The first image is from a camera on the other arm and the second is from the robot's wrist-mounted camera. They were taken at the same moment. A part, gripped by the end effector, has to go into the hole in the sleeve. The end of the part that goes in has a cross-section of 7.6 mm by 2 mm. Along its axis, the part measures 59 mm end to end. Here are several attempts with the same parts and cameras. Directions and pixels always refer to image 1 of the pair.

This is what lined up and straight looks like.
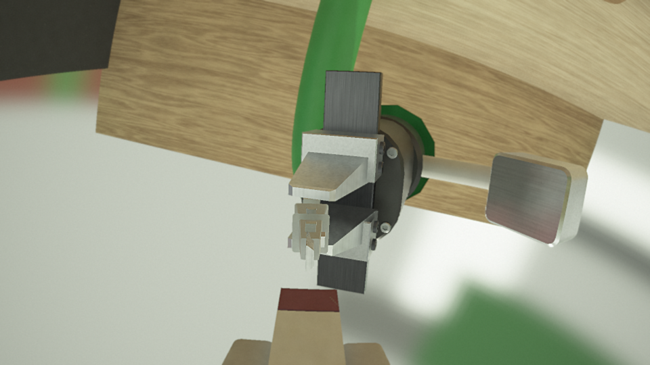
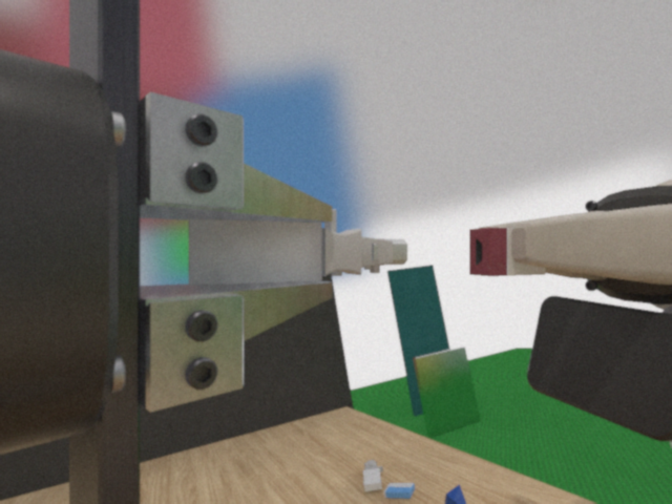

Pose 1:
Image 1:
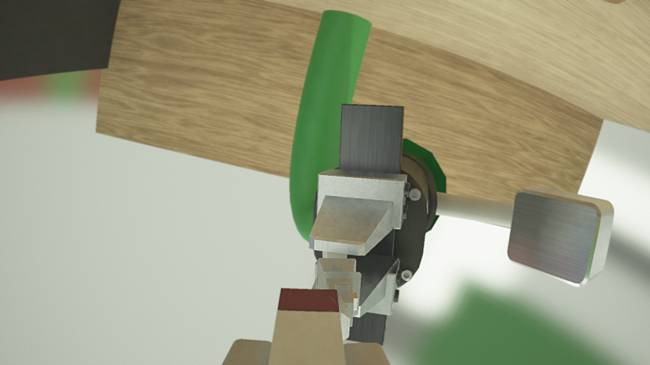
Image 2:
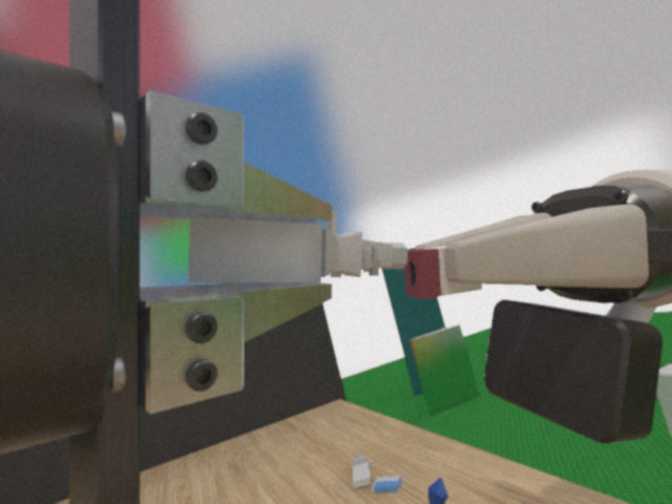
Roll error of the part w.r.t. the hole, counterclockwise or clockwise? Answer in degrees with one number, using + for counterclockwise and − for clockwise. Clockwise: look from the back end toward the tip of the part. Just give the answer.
0.0
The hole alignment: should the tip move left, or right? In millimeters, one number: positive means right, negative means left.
-7
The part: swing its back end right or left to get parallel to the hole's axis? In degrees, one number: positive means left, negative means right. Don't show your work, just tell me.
-0.8
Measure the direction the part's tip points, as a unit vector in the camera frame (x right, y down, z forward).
[0.05, 0.12, -0.99]

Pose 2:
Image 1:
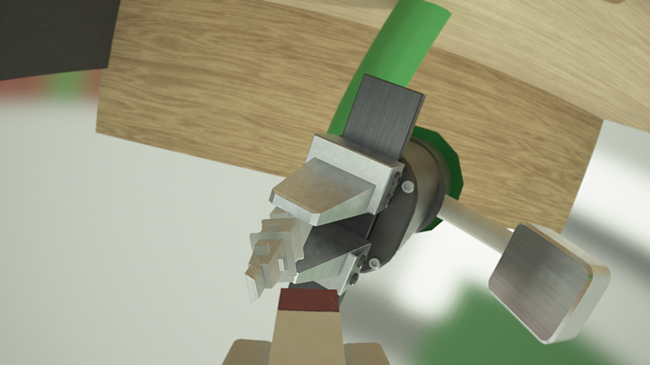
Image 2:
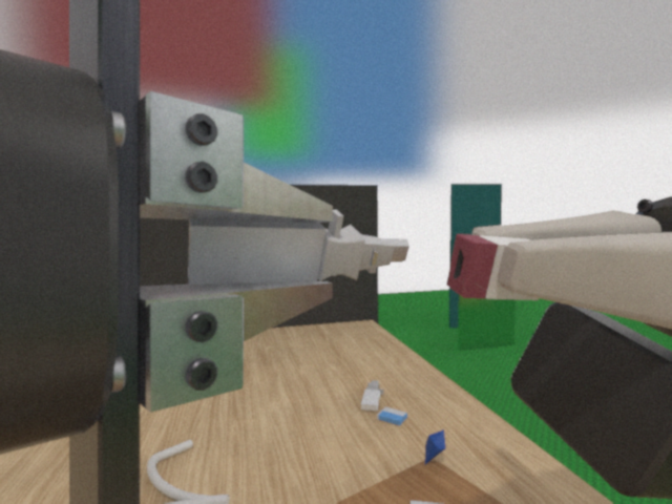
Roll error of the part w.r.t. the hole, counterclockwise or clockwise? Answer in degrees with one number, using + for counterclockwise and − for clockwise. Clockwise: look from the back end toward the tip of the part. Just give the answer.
-8.5
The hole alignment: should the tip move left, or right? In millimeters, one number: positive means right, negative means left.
11
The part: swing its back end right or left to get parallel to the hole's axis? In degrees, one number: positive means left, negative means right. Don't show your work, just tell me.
8.4
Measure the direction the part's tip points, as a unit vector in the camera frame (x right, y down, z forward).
[-0.11, 0.23, -0.97]
